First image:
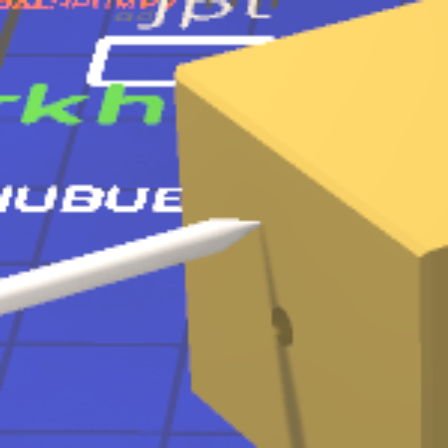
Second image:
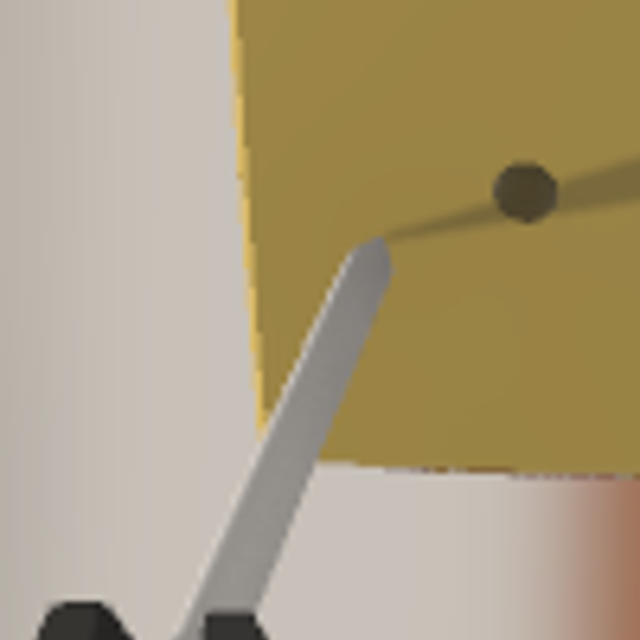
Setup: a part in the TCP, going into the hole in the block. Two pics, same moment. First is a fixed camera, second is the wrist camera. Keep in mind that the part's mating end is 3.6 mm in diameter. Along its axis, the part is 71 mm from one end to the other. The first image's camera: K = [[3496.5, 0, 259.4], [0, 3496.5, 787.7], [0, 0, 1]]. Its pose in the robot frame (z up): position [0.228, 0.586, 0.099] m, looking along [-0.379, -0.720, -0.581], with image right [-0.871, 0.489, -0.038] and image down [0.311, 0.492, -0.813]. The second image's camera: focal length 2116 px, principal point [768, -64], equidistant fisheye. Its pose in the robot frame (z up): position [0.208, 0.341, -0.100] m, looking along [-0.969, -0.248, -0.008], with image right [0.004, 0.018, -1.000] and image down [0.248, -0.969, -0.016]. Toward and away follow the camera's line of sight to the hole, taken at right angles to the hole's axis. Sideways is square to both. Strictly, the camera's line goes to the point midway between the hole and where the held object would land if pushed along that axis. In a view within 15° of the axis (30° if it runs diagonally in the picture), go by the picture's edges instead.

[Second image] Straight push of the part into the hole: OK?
No. Move the part 9 mm right and 8 mm closer to the camera. Then slide it straight in.

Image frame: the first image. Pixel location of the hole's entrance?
[282, 326]

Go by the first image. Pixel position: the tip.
[259, 223]

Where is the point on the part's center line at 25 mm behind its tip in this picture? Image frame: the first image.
[54, 281]

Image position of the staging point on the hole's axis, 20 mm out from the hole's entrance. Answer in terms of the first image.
[121, 375]

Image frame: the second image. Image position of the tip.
[380, 239]

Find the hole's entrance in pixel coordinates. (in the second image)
[525, 192]

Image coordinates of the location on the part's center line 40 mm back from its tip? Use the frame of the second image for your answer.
[265, 505]

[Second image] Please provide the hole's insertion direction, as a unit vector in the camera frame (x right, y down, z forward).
[0.00, -0.25, 0.97]

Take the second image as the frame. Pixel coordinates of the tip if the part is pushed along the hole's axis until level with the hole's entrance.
[381, 238]

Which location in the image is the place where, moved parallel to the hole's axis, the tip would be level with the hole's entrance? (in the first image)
[260, 222]

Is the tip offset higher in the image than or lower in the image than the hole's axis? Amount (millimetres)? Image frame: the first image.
Higher, 11 mm

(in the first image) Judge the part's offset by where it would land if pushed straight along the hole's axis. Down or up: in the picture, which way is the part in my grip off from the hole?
up
